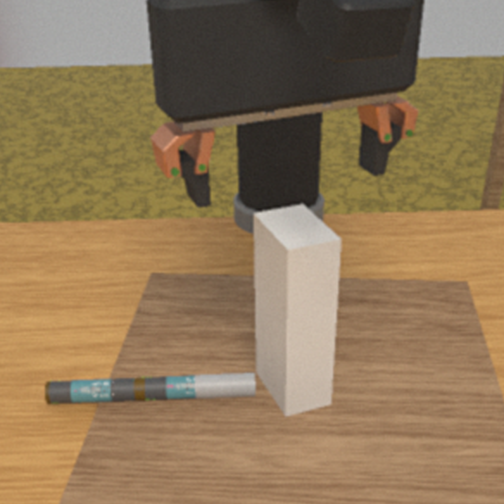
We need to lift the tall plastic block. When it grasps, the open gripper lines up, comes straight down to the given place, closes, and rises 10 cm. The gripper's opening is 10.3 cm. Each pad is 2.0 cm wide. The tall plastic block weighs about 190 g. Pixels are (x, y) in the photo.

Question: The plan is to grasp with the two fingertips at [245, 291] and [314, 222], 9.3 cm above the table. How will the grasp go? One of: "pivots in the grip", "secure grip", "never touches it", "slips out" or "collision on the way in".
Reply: slips out
